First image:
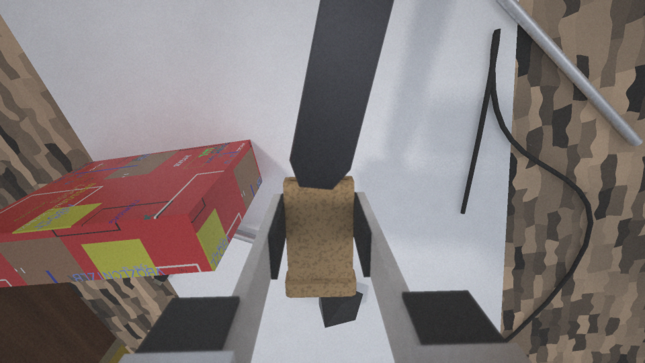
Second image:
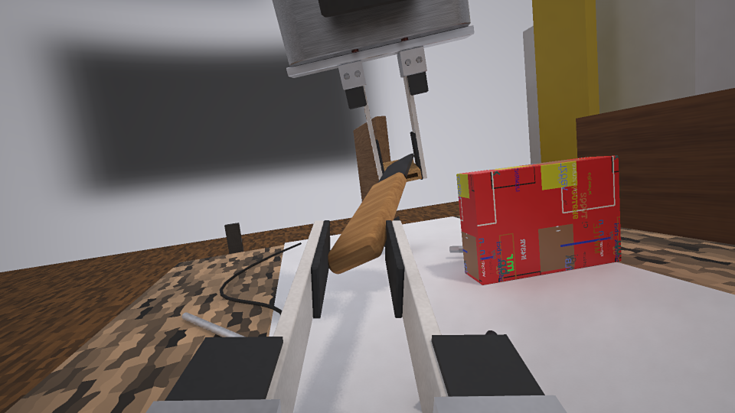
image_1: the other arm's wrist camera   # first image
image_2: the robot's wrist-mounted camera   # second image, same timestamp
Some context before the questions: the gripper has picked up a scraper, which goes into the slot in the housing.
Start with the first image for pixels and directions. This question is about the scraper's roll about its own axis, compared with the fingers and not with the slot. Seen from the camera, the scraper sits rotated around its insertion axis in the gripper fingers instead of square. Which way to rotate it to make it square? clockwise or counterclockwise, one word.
clockwise
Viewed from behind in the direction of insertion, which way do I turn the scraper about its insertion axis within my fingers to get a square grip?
Clockwise
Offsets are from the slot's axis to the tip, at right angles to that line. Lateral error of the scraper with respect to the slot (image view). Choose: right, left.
Left
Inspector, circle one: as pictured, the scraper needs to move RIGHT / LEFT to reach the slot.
Right
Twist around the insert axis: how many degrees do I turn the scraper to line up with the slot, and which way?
18.5°, clockwise
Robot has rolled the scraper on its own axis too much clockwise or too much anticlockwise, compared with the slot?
anticlockwise
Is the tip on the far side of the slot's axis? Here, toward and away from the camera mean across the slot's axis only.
No
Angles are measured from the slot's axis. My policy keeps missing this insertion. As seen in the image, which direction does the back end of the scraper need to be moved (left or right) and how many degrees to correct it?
Left, 13.4 degrees
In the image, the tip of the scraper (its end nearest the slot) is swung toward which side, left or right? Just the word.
left
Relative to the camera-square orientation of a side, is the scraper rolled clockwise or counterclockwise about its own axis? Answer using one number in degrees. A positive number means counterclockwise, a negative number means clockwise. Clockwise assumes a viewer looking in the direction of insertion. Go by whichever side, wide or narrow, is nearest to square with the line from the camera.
22.4
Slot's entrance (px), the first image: (318, 179)
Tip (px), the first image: (315, 187)
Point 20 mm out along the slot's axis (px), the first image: (317, 126)
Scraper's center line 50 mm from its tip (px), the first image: (352, 25)
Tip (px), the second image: (402, 158)
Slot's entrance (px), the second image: (403, 177)
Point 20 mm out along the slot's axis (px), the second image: (407, 183)
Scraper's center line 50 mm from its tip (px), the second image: (393, 176)
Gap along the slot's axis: 1 mm
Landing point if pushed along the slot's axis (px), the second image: (401, 158)
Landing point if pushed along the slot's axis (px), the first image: (315, 192)
